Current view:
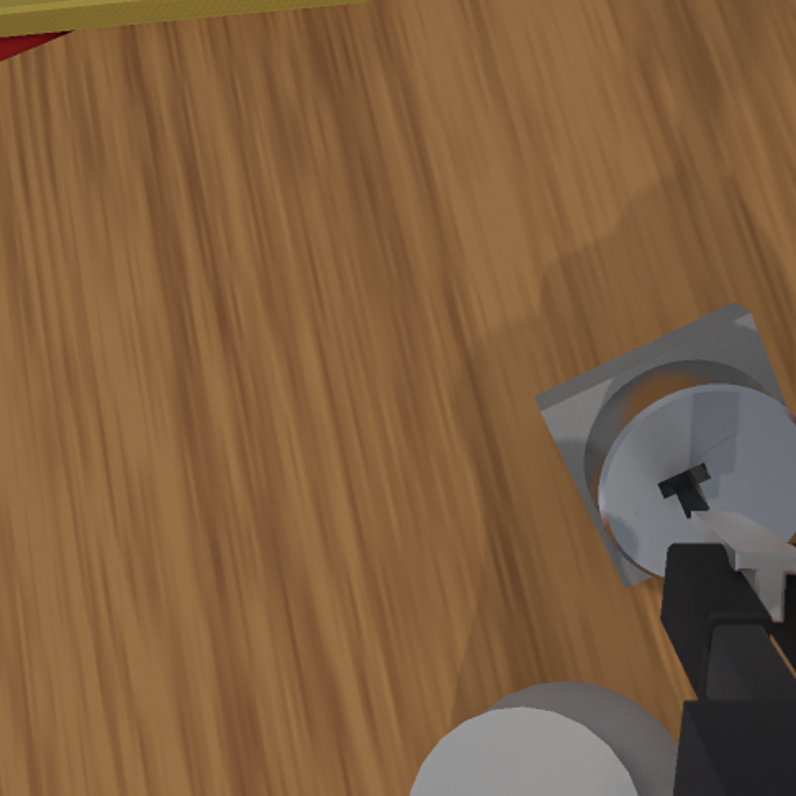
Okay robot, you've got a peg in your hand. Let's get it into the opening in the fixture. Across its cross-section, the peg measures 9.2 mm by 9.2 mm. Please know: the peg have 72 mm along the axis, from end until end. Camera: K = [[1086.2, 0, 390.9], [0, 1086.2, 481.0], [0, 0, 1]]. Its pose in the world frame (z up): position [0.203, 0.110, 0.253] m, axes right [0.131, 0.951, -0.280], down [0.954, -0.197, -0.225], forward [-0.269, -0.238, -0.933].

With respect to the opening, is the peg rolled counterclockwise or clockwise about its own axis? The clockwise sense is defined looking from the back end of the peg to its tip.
Clockwise
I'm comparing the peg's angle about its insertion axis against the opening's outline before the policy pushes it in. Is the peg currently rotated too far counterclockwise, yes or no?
No.
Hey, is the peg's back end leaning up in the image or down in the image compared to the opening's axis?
Up
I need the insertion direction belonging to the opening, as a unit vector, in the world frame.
[-0.60, -0.15, -0.79]
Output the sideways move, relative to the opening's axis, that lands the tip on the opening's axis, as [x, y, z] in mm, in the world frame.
[-3.0, -0.8, 2.4]
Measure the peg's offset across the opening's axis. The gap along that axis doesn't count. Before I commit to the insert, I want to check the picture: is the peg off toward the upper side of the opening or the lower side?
It's off toward the lower side in the picture.
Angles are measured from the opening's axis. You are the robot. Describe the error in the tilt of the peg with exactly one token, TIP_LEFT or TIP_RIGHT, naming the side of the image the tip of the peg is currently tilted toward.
TIP_RIGHT
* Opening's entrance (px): (689, 493)
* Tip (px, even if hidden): (714, 534)
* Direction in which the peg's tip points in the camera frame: [0.19, -0.05, 0.98]
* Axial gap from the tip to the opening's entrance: 13 mm
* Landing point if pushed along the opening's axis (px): (697, 509)
